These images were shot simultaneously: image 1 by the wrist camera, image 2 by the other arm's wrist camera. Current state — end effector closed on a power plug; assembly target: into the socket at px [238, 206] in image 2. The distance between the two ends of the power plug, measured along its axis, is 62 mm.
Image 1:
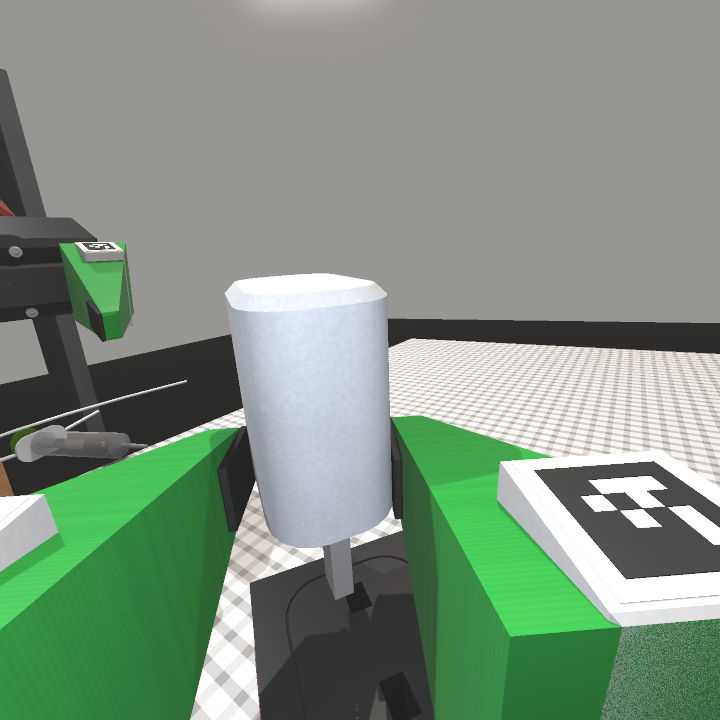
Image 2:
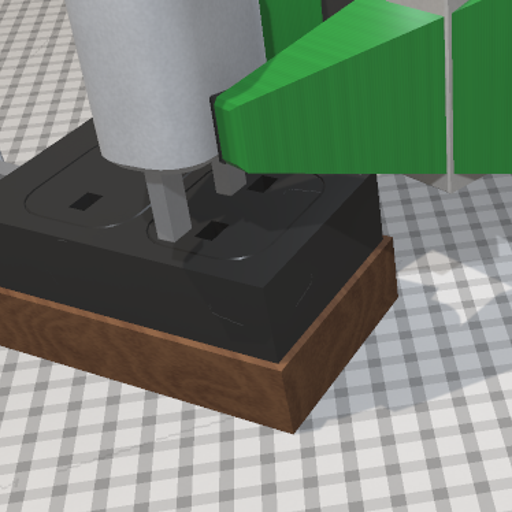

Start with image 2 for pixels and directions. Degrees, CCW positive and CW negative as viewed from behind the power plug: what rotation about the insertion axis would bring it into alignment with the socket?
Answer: -2°
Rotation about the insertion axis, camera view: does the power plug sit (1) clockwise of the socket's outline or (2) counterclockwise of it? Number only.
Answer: 2
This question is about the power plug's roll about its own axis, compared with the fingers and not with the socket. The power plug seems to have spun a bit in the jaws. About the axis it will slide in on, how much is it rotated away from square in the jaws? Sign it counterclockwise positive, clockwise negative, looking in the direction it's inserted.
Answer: 20°
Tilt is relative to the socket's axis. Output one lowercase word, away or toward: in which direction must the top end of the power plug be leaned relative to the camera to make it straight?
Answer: toward
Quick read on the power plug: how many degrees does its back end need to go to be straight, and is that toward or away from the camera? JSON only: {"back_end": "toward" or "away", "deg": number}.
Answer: {"back_end": "toward", "deg": 4}
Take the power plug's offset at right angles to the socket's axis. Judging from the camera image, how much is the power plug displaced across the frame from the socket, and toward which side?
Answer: 7.5 mm toward the left
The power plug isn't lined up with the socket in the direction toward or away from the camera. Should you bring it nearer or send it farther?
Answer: Farther
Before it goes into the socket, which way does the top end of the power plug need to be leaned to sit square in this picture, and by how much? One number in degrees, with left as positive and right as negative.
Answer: 2°
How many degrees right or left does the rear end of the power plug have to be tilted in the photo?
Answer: 2° left.
